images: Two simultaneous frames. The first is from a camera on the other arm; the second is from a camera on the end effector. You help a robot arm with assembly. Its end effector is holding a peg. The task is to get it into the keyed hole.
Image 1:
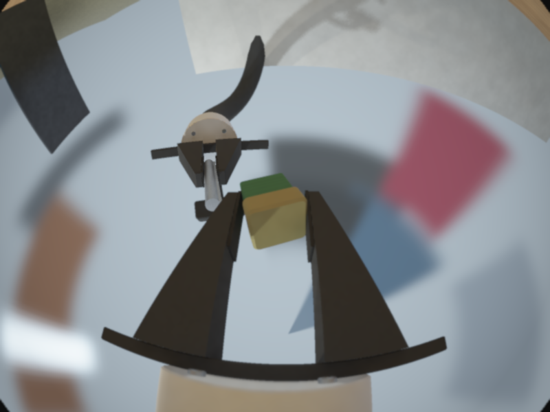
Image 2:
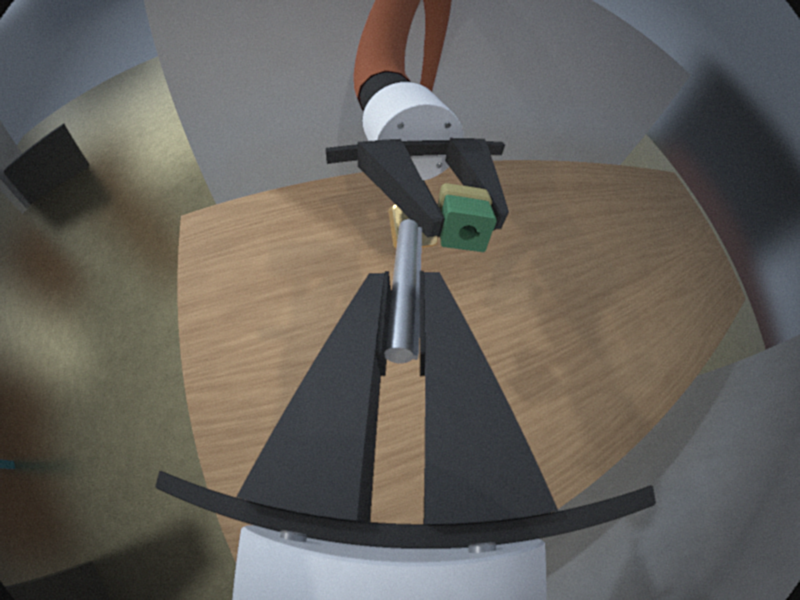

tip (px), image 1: (212, 204)
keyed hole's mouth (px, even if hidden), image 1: (263, 193)
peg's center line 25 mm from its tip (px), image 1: (210, 186)
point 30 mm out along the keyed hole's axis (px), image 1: (253, 172)
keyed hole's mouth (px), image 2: (468, 233)
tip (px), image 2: (408, 227)
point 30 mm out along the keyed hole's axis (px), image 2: (476, 273)
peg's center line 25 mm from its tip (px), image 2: (406, 261)
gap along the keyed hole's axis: 7.7 mm
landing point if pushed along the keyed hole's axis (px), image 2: (409, 218)
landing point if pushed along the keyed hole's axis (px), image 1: (213, 212)
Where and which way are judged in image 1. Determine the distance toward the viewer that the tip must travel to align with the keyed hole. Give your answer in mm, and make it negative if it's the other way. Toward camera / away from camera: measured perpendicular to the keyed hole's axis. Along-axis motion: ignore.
2.9
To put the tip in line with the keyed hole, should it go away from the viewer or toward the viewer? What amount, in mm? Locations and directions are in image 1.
2.9 mm toward
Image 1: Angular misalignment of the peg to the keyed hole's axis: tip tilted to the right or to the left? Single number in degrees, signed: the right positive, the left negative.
1.3
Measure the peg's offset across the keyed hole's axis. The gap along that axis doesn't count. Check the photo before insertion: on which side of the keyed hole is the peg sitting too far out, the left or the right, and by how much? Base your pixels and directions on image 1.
The left, 30.5 mm
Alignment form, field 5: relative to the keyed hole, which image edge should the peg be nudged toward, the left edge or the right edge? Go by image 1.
Right edge
